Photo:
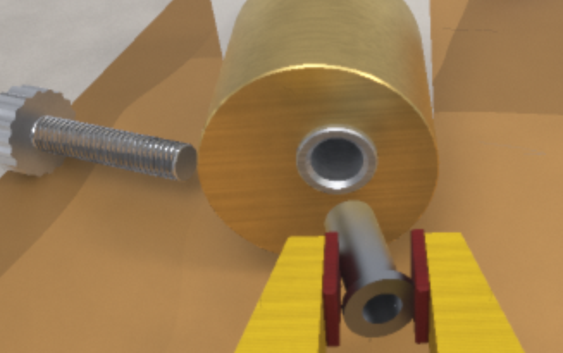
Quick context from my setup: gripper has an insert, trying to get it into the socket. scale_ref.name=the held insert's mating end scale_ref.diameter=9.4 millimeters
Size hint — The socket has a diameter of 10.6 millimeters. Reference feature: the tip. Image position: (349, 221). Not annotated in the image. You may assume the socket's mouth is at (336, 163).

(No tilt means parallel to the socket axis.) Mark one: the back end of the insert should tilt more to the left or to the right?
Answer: left

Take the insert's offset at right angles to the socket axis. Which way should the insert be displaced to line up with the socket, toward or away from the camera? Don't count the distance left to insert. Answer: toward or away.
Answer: toward

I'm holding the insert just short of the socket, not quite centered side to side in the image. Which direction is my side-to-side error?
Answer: Rightward.

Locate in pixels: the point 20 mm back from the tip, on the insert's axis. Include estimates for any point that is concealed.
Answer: (376, 294)

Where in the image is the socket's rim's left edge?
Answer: (310, 162)

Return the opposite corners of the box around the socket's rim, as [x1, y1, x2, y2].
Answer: [310, 141, 363, 184]

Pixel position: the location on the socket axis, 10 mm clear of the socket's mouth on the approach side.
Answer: (335, 193)

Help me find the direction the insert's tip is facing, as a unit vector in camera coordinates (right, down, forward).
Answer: [-0.27, -0.52, 0.81]

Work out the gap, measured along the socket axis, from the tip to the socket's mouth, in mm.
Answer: 15.2 mm

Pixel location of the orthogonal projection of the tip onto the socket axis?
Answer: (334, 211)

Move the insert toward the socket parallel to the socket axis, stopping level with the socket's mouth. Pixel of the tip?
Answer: (350, 172)

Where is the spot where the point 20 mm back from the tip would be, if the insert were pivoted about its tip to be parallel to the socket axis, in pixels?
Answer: (348, 299)
